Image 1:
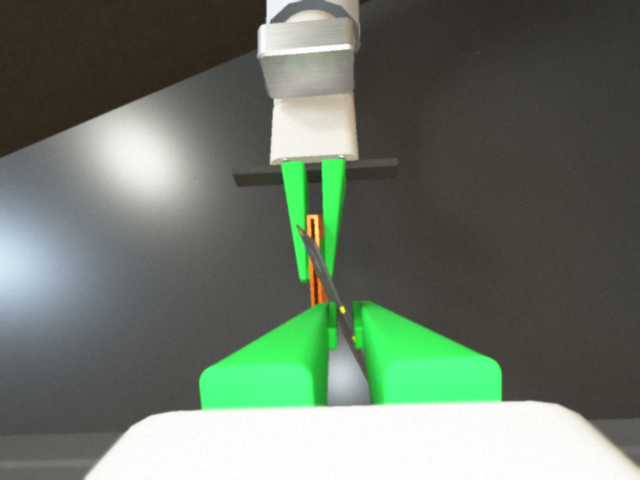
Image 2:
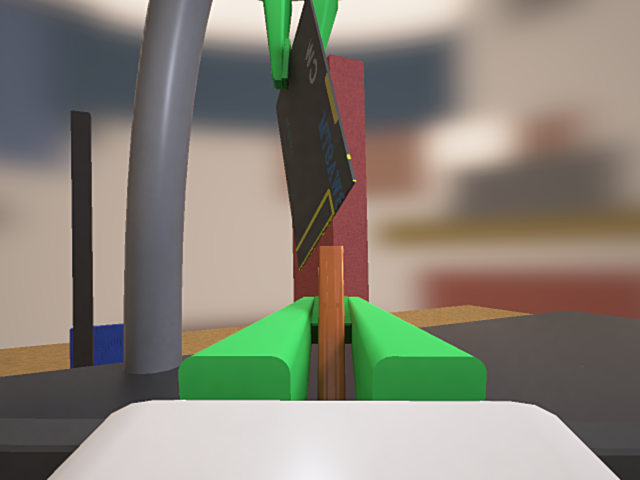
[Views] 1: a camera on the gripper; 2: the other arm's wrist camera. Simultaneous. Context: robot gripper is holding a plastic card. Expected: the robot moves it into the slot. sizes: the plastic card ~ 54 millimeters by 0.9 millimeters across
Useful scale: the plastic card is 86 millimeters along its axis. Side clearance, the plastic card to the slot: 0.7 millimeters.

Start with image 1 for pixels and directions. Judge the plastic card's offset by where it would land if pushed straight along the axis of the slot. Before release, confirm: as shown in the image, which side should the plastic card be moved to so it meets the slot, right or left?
Left
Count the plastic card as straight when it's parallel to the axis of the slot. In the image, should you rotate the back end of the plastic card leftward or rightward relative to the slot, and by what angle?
Leftward, 10°
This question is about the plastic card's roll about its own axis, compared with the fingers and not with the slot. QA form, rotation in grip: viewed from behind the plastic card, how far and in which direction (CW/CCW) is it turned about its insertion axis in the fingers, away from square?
20° CCW
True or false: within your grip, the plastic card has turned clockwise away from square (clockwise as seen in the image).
False
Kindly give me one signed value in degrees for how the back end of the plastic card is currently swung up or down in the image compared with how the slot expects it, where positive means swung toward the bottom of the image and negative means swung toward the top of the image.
+4°
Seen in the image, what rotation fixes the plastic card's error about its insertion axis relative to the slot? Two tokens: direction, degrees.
clockwise 20
